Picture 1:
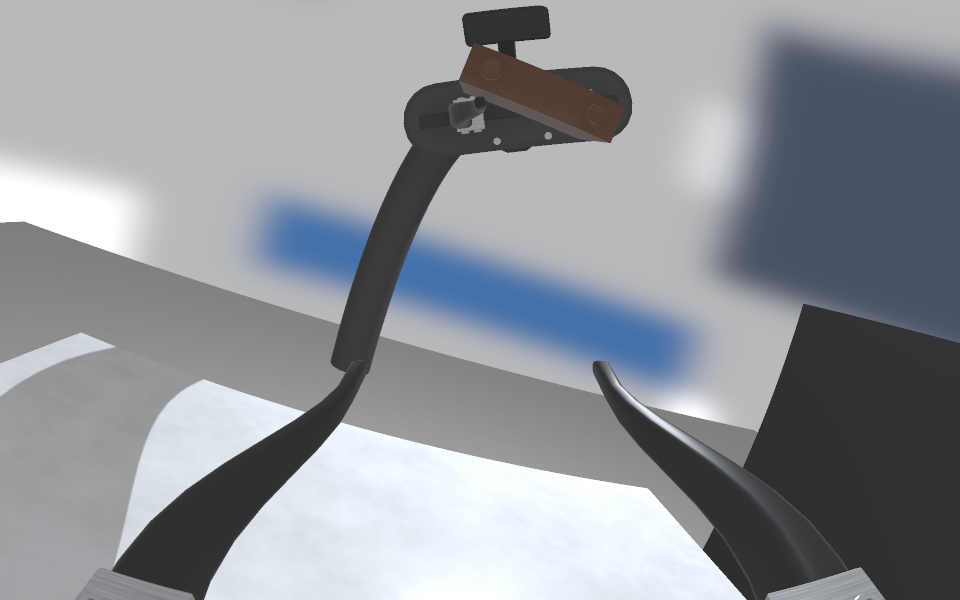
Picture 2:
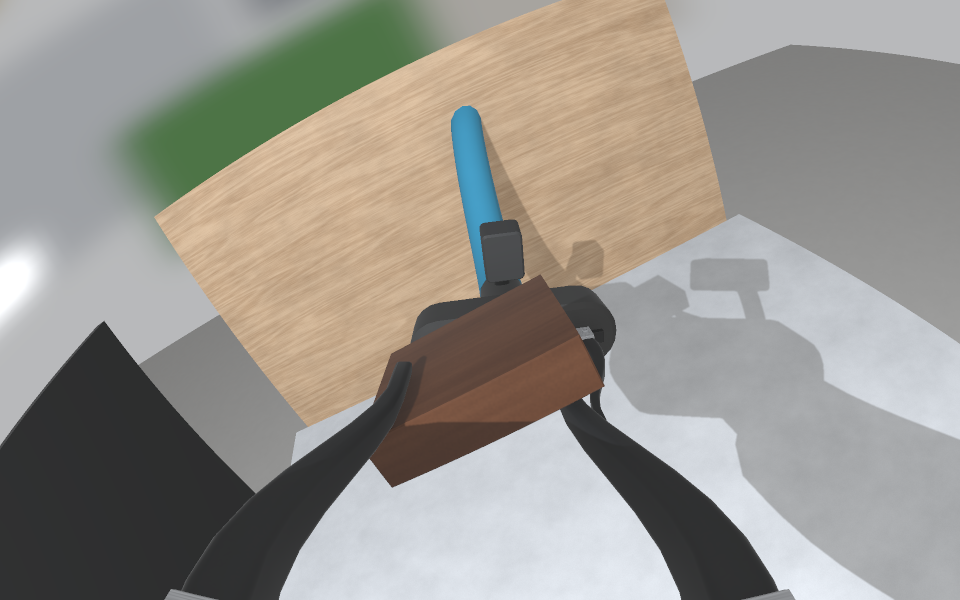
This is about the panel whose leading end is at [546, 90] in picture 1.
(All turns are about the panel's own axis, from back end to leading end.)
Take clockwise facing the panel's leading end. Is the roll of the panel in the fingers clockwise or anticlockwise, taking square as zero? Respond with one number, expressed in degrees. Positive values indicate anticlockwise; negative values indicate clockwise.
-29
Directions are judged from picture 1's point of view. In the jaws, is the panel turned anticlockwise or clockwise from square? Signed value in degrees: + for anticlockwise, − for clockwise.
-29
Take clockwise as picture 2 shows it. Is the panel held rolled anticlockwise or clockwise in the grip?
Anticlockwise
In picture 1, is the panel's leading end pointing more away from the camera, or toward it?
Toward
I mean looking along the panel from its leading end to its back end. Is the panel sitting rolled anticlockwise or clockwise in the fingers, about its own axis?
Clockwise
